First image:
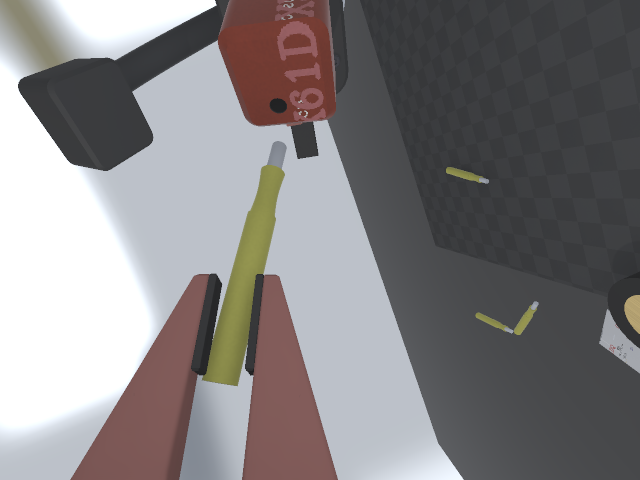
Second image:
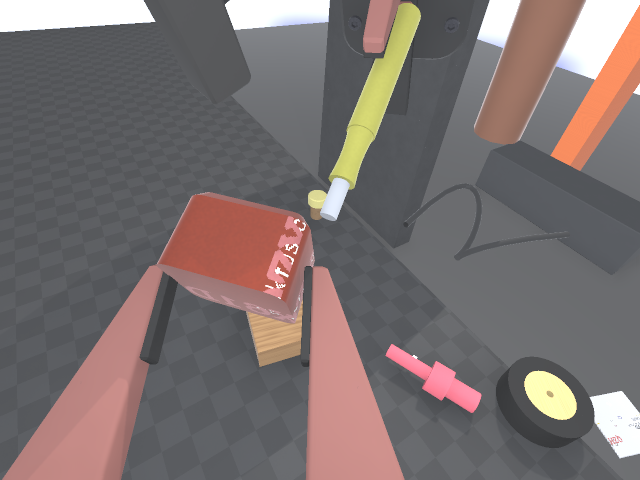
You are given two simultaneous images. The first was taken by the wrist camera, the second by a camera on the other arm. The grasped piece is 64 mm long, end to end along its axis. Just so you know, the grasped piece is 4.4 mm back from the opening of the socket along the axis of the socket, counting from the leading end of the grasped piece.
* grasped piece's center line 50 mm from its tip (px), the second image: (392, 53)
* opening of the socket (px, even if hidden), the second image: (282, 226)
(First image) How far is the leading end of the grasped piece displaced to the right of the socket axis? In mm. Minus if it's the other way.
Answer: 1
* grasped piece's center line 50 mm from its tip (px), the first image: (236, 318)
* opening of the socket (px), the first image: (278, 105)
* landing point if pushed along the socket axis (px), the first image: (280, 135)
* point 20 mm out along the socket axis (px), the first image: (272, 160)
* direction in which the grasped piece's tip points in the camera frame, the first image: [0.15, -0.89, 0.43]
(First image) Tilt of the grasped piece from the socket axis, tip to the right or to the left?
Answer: right
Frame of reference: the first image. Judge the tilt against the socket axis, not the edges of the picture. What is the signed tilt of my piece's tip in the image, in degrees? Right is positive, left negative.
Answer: 7°
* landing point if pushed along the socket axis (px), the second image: (322, 233)
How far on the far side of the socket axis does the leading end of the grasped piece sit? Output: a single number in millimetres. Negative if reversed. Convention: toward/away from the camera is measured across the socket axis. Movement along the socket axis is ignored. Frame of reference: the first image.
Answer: 10
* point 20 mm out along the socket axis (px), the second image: (307, 160)
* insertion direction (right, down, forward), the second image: [-0.28, 0.87, -0.40]
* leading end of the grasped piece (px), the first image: (279, 146)
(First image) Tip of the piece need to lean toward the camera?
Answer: No
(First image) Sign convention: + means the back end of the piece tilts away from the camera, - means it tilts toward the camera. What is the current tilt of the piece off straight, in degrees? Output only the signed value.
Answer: +8
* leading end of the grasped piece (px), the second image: (327, 217)
